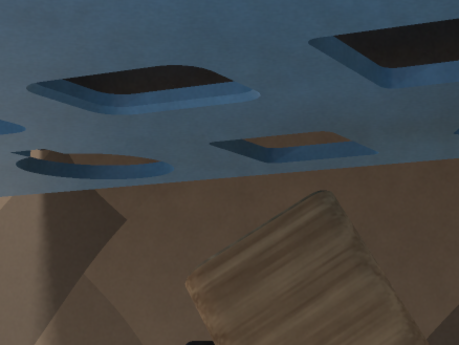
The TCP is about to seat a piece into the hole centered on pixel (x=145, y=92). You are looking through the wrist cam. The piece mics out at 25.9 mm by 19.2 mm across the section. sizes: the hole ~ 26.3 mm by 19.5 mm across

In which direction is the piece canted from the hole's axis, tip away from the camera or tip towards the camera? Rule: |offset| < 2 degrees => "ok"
away
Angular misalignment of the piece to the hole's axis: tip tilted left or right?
left
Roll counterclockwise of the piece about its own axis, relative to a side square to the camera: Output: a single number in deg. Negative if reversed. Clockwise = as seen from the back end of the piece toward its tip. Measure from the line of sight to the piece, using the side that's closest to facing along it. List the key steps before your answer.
Across its tip, its midline runs from (196, 291) to (331, 205)
Square to the camera, that would run from (196, 292) to (331, 205)
So it's rolled about 1° clockwise
Final answer: -1
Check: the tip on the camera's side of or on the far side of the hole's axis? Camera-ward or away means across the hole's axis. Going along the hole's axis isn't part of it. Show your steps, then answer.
Tip at (265, 247), hole at (145, 92)
Gap along the axis ≈ 18.3 mm
Pushed straight in, it lands at (268, 132)
Its miss has a component of 37.4 px away from the camera
Scale that way ≈ 1.44 px/mm
Offset = 37.4 / 1.44 = 26.0 mm
Final answer: far side
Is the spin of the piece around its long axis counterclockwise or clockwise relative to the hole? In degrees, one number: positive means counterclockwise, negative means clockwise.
-22
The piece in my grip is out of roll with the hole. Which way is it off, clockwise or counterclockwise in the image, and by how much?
Clockwise, by 22°.
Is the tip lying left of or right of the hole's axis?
right
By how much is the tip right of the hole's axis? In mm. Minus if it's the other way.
18.6
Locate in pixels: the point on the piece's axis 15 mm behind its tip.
(312, 330)
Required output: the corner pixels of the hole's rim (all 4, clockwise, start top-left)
(21, 86), (188, 64), (263, 97), (110, 115)
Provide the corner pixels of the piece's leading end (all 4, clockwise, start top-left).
(182, 274), (324, 184), (337, 225), (209, 307)
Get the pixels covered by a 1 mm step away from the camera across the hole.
1.8
